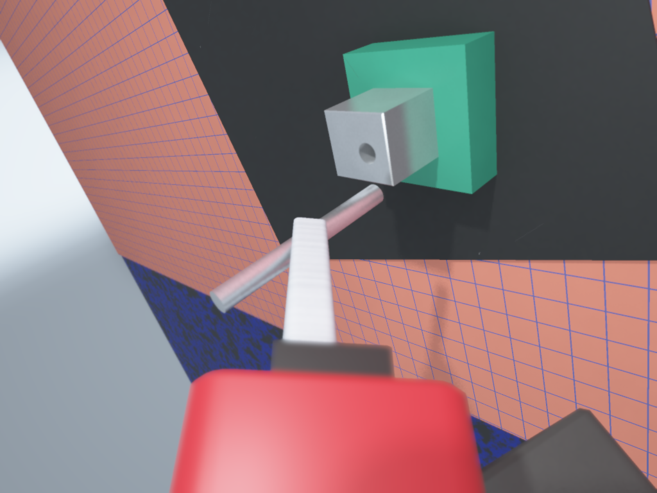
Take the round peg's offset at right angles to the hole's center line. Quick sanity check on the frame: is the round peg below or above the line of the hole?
Below
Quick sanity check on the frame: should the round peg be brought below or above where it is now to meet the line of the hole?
Above
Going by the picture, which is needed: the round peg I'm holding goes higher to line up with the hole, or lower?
higher
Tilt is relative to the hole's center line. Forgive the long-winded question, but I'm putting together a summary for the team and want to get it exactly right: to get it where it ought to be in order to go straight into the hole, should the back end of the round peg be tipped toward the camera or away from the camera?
Toward
